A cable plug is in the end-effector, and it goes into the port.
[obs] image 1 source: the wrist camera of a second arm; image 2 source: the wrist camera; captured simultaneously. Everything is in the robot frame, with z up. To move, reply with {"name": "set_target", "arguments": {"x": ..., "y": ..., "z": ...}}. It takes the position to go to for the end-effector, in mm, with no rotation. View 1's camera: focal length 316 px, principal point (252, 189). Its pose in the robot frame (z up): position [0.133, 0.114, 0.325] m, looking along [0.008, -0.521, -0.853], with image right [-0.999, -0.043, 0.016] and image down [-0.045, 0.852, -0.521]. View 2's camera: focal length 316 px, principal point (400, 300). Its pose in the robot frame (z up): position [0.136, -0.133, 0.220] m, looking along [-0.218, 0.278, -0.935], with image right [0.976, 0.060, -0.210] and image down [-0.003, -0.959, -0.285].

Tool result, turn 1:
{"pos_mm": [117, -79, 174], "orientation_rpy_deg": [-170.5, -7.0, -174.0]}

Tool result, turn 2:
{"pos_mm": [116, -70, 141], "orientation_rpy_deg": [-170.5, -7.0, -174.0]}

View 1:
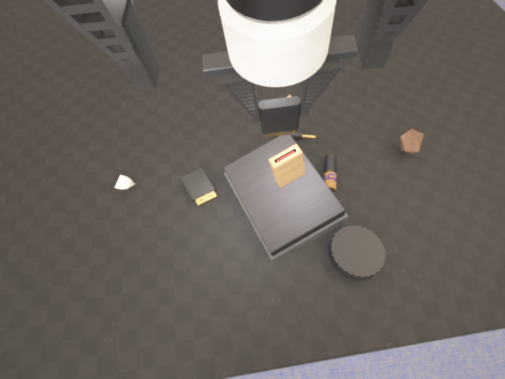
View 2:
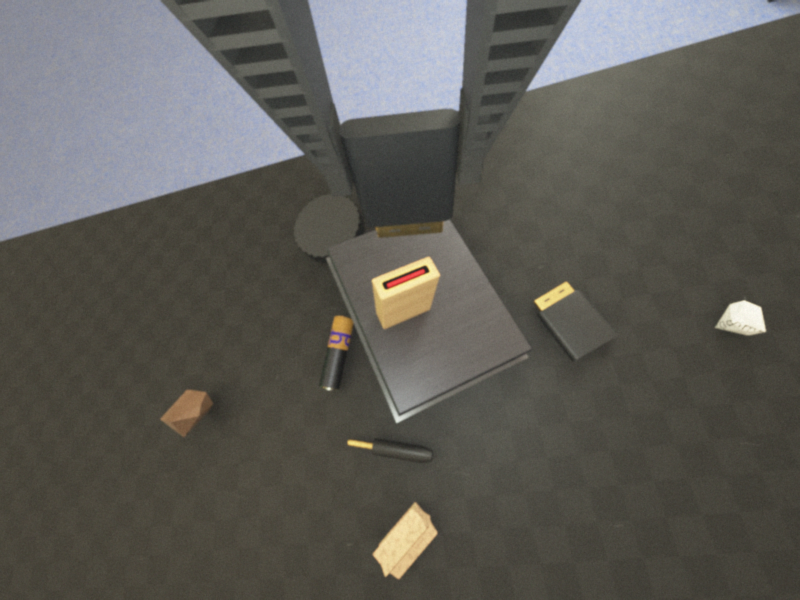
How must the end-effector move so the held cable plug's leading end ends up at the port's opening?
{"name": "set_target", "arguments": {"x": 107, "y": -75, "z": 103}}
